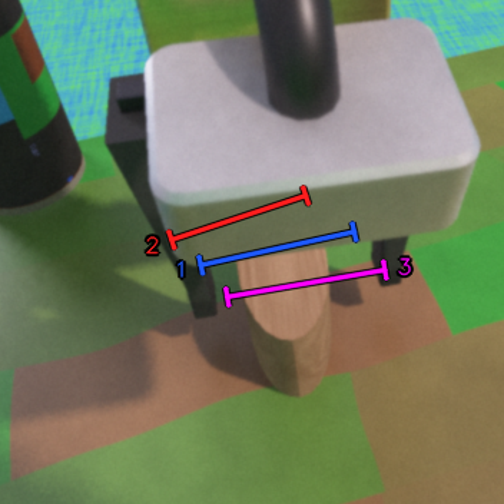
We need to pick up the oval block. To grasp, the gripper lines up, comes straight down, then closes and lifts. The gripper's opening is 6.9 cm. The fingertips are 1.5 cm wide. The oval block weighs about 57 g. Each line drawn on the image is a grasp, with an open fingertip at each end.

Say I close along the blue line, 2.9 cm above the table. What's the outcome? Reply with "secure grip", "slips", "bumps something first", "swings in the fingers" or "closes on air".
secure grip
